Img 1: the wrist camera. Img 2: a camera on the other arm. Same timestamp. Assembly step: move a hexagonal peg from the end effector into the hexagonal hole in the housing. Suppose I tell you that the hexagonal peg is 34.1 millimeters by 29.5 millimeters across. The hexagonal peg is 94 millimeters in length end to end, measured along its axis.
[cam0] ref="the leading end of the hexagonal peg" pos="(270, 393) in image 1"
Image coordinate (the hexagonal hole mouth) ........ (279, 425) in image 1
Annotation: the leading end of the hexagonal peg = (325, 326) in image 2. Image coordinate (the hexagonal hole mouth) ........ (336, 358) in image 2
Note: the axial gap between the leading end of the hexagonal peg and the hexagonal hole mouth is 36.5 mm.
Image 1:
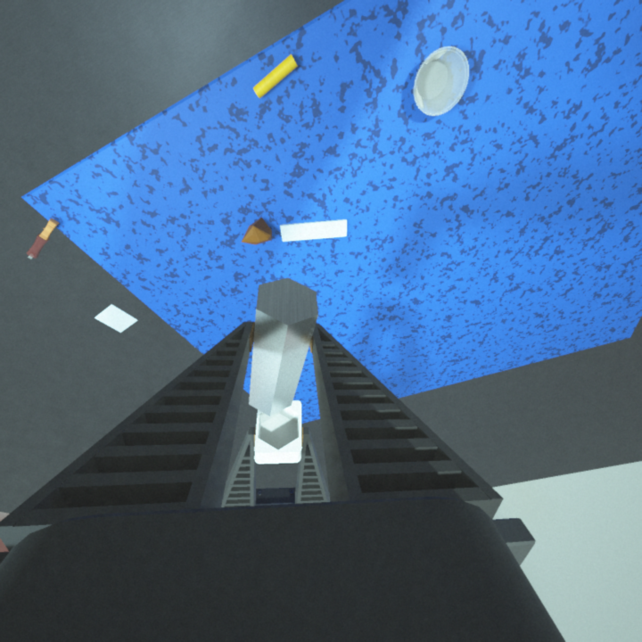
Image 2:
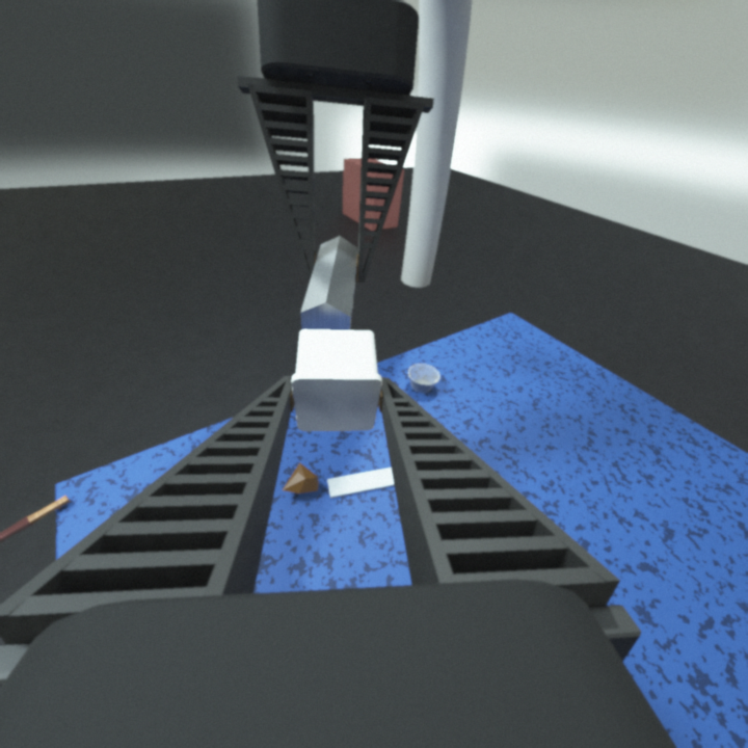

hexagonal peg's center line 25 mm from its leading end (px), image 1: (274, 375)
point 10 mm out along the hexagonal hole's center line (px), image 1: (279, 421)
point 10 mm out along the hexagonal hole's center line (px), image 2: (336, 344)
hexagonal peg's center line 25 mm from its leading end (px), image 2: (330, 303)
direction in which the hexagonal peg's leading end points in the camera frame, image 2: [-0.02, 0.70, -0.71]
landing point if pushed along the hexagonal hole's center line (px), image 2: (324, 372)
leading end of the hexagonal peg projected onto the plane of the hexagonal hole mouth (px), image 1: (271, 411)

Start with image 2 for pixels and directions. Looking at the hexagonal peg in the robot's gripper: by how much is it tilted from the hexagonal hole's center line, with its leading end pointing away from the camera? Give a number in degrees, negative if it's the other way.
-6

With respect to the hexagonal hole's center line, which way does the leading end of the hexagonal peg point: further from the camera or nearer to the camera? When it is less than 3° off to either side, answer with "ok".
nearer

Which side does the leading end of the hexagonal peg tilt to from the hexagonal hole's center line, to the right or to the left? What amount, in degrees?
6° left

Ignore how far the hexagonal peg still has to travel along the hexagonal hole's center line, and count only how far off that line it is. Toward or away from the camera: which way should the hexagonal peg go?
Toward the camera
